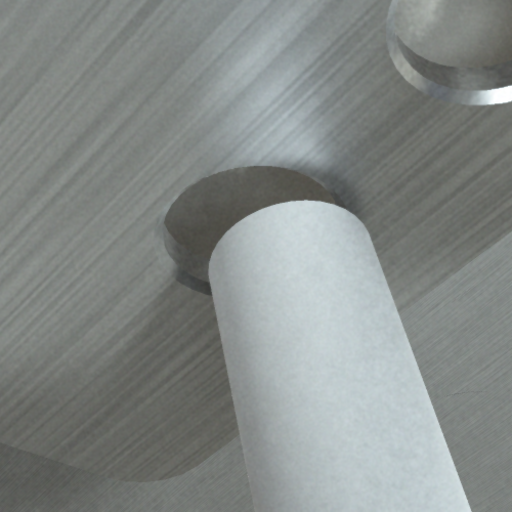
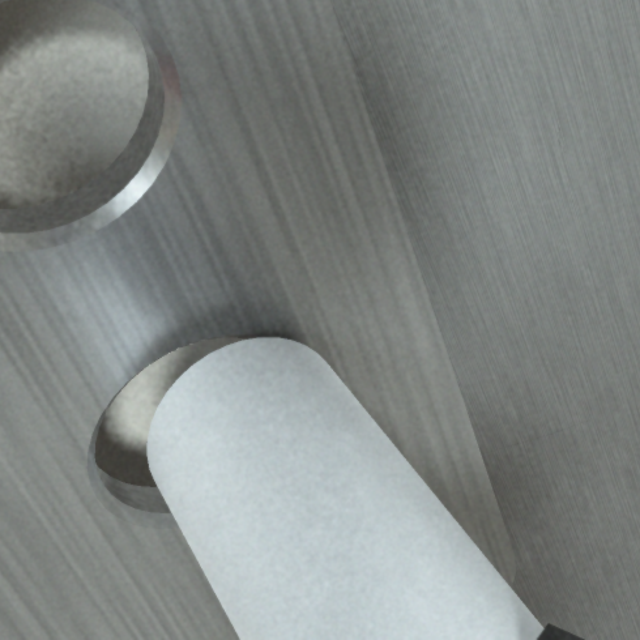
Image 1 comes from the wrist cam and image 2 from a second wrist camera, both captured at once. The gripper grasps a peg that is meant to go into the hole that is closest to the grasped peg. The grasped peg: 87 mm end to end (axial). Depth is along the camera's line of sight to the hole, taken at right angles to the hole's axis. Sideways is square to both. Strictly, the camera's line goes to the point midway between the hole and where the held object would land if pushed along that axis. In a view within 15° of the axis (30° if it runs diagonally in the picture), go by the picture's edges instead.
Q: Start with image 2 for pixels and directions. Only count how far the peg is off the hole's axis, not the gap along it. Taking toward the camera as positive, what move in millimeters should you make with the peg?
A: -3 mm
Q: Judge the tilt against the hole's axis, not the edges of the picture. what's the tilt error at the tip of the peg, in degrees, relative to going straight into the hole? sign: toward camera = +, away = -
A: -6°
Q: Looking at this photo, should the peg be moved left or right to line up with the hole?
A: It should be moved left.
